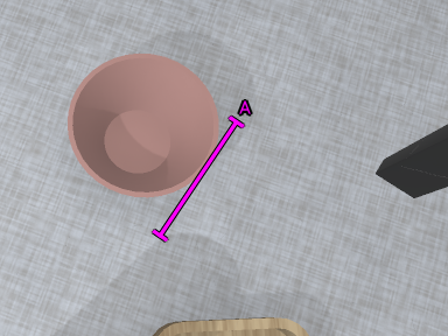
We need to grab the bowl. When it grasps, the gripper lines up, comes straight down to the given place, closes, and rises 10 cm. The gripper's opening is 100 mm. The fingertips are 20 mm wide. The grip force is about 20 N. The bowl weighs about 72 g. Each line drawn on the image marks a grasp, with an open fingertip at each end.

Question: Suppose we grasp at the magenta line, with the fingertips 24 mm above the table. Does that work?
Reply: No
